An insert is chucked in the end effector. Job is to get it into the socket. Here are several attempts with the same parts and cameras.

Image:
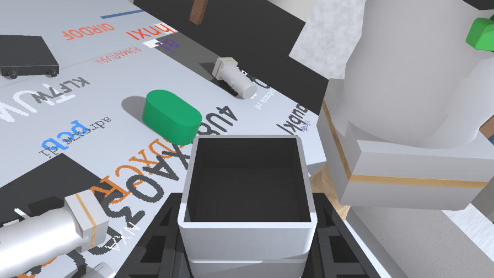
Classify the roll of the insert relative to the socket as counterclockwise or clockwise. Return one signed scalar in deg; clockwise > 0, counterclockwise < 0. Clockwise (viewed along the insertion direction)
0

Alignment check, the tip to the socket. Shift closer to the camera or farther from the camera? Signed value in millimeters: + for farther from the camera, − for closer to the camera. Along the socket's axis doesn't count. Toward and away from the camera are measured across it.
-10.0

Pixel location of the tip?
[378, 165]

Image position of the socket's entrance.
[247, 174]

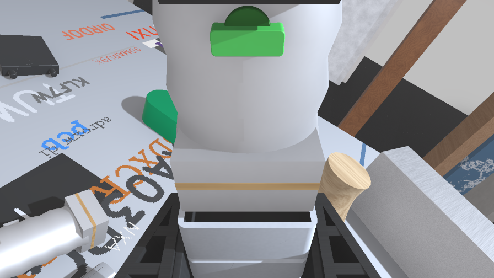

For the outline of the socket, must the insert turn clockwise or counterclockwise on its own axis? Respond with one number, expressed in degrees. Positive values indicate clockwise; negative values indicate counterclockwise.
0

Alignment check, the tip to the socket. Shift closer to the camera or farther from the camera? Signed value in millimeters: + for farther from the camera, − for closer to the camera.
0.0

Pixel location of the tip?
[247, 167]

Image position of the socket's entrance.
[247, 174]

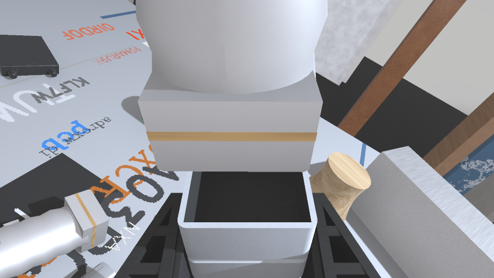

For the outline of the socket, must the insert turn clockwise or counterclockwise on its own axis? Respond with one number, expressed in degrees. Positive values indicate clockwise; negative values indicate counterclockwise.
0

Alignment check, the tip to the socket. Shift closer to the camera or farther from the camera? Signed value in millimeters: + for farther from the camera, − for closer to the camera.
-0.1

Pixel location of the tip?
[236, 127]

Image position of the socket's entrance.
[247, 174]

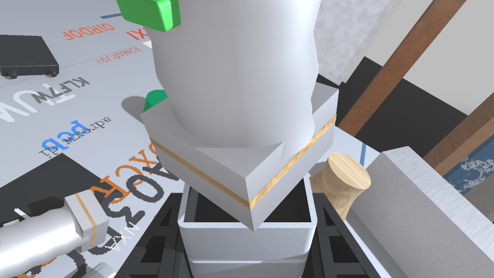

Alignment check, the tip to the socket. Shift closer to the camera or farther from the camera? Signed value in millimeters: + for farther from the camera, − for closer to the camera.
2.1

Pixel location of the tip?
[247, 159]

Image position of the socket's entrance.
[247, 174]

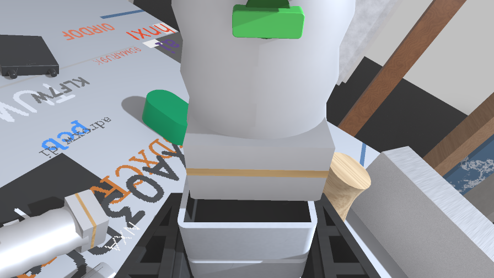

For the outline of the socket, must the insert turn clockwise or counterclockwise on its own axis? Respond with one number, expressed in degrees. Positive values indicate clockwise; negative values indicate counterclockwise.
0

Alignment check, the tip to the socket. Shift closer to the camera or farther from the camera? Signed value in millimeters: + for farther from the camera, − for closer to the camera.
-1.9

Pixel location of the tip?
[254, 158]

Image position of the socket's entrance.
[247, 174]

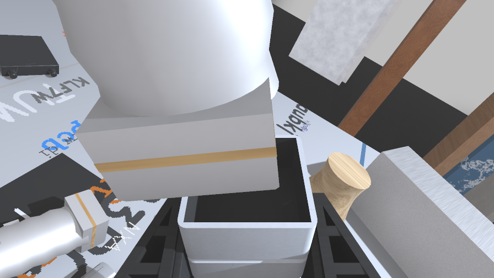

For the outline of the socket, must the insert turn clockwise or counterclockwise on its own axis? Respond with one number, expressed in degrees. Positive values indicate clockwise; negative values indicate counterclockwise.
0

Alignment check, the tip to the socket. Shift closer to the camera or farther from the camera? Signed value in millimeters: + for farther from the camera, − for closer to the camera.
4.4

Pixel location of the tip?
[207, 145]

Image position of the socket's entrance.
[247, 174]

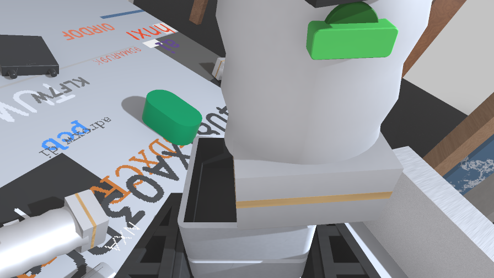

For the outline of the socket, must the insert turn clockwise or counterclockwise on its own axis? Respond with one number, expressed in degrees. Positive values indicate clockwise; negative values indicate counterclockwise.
5

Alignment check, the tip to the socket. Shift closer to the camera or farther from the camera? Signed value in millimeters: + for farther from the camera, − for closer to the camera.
3.2

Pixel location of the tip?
[293, 176]

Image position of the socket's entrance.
[247, 174]

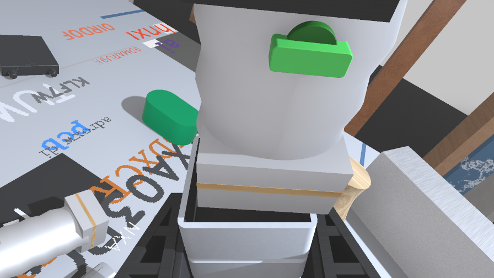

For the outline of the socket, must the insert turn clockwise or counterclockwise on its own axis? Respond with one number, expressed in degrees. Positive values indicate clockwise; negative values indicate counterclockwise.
0

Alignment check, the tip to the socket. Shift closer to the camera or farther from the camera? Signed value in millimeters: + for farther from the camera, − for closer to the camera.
-0.1

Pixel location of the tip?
[261, 162]

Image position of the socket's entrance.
[247, 174]
